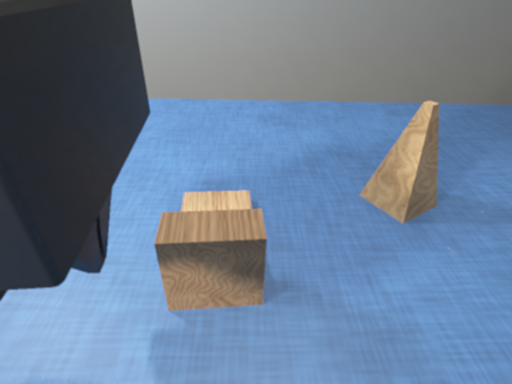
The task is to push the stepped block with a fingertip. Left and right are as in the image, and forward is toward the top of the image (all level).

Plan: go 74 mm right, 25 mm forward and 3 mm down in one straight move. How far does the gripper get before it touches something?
About 25 mm
